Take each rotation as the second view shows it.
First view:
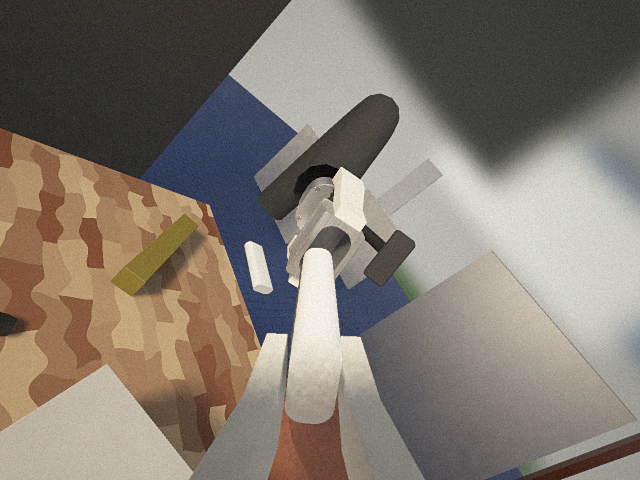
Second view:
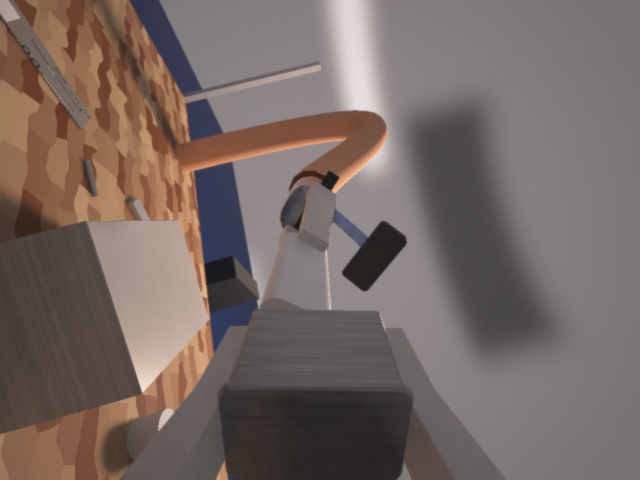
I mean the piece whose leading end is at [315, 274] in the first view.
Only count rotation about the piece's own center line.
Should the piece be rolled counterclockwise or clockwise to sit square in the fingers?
Clockwise

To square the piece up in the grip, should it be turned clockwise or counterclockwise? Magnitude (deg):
Clockwise, 4.4°
